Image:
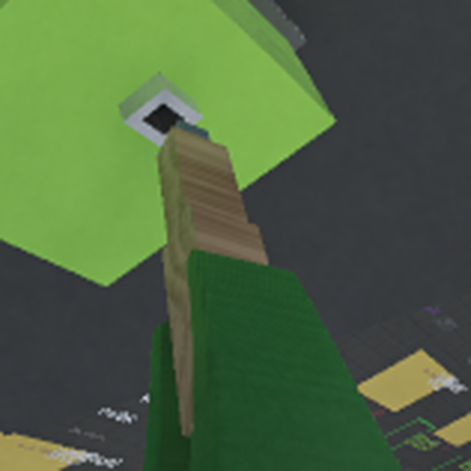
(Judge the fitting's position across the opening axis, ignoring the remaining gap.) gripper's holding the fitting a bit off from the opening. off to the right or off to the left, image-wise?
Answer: to the right
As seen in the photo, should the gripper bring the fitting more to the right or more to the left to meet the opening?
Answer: It should bring it more to the left.
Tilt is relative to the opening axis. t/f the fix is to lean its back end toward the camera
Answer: false
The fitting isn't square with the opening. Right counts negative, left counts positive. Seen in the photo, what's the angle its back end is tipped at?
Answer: 6°
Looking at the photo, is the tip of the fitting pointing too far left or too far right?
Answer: It's pointing too far right.
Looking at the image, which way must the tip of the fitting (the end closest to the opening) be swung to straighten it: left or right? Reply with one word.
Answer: left
